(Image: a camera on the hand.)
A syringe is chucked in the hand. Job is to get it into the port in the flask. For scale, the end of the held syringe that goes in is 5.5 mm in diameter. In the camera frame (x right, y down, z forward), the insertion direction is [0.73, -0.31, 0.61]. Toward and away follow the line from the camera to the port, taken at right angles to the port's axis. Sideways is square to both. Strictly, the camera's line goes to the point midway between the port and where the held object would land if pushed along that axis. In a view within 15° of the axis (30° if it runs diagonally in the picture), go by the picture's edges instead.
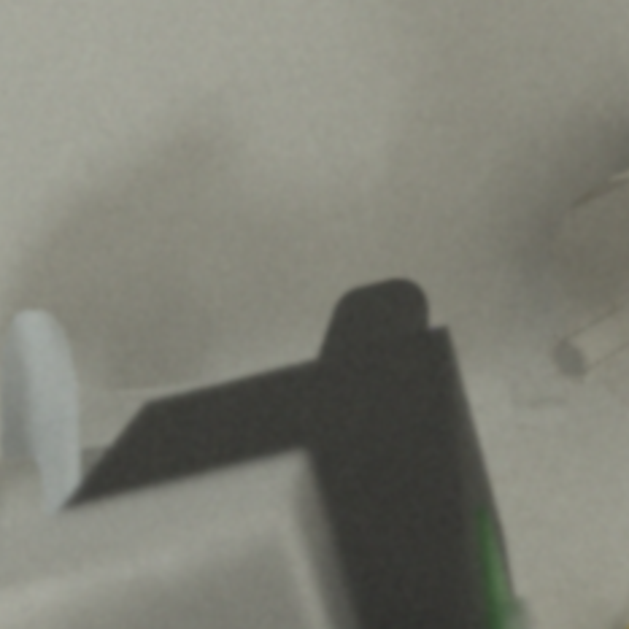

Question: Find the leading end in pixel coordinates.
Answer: (560, 407)

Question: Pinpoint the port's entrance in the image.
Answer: (568, 359)

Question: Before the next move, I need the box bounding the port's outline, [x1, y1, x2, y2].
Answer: [553, 341, 583, 376]

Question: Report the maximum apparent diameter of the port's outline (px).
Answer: 39 px

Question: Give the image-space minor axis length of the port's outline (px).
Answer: 26 px

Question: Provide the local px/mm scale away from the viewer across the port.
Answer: 3.6

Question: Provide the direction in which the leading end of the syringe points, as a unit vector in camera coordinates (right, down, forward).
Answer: [0.78, 0.00, 0.62]

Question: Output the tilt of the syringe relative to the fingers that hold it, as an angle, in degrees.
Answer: 51°

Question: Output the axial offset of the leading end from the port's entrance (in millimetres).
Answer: 3 mm

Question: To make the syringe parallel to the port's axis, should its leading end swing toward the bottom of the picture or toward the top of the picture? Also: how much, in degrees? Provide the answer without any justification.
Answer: up, 16°

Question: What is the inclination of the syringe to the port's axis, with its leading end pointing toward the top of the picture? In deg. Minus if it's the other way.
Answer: -16

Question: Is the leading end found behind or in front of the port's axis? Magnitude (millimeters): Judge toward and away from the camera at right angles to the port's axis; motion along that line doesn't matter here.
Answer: behind, 6 mm

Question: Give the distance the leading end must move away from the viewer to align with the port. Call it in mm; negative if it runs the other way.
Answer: -6
